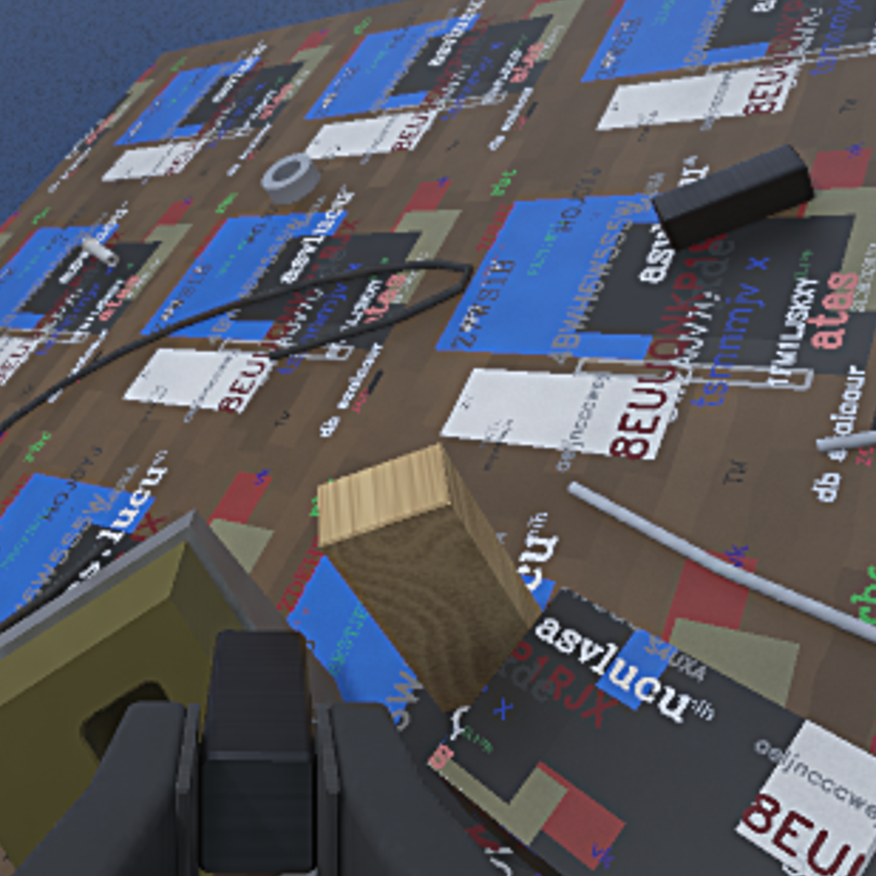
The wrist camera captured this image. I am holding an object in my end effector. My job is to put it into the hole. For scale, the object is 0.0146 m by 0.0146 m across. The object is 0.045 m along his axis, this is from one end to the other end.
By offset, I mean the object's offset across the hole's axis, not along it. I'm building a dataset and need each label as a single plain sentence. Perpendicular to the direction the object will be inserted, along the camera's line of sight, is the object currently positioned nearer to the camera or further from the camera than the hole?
It is positioned nearer to the camera.
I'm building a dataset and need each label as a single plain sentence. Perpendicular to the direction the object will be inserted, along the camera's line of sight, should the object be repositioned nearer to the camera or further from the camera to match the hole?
It should be repositioned further from the camera.
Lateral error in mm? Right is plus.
18 mm
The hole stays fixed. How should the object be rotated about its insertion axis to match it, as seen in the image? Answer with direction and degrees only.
counterclockwise 33 degrees
